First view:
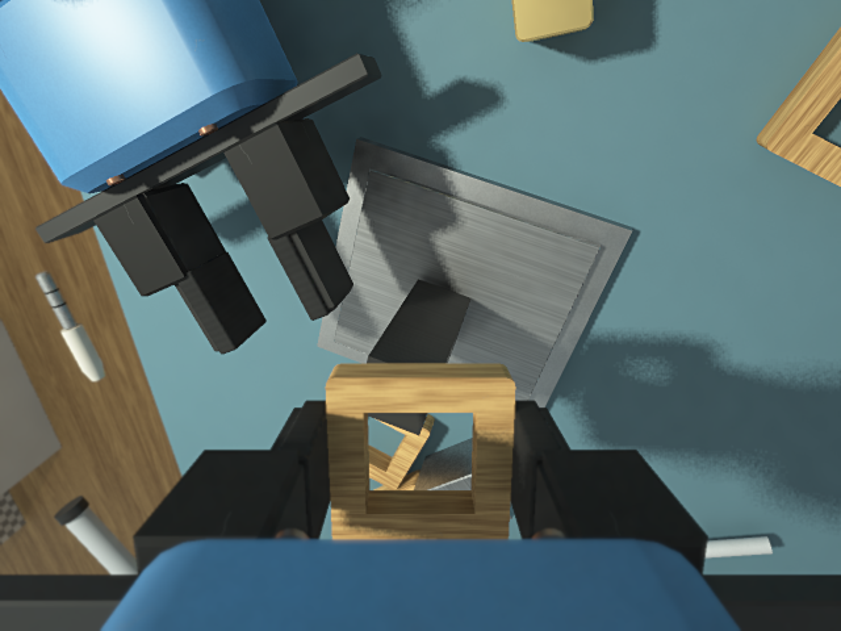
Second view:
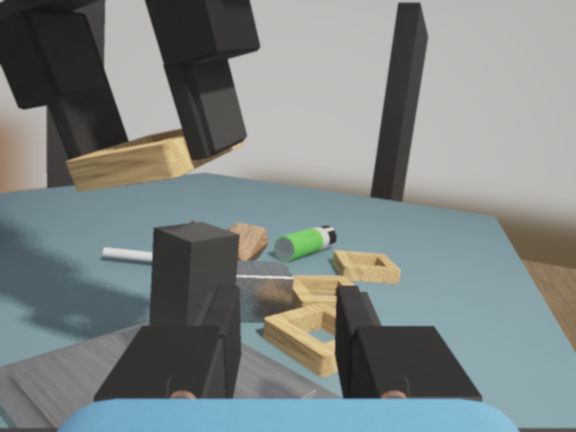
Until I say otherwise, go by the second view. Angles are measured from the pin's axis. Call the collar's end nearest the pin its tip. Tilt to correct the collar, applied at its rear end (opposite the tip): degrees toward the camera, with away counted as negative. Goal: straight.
-3°
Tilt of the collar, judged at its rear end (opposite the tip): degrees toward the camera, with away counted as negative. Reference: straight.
3°
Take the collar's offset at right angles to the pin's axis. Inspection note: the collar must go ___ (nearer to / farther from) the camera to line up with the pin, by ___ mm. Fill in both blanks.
Nearer to, 6.1 mm
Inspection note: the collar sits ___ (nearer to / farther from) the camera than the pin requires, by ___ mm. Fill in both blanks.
Farther from, 6.1 mm
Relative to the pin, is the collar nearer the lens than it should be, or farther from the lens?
Farther
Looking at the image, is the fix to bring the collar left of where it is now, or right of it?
The fix is to bring it right.
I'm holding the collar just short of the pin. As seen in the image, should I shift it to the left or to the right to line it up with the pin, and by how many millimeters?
To the right, 12.3 mm
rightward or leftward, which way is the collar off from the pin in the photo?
leftward
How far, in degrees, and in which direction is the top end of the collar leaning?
20° to the left
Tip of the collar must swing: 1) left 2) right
1
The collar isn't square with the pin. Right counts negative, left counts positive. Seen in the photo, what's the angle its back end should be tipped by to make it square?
-20°
